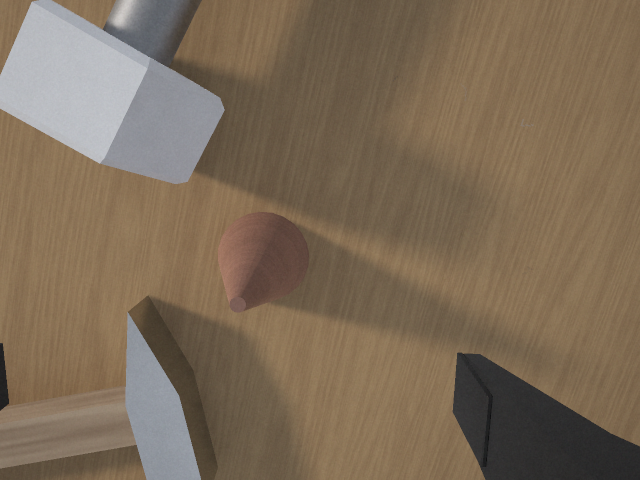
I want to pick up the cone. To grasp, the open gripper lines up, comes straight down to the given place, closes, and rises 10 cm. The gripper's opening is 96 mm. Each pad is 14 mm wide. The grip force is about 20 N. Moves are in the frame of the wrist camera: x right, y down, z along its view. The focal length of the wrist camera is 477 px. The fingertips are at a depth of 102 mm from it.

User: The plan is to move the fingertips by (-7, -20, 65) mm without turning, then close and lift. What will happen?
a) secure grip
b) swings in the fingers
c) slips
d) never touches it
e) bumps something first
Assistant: a

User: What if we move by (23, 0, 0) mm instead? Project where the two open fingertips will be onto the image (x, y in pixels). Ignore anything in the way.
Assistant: (115, 373) and (562, 382)

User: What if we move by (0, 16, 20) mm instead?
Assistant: (59, 415) and (433, 422)

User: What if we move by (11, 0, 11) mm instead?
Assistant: (82, 360) and (488, 368)

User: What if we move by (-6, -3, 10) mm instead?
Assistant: (12, 349) and (418, 357)
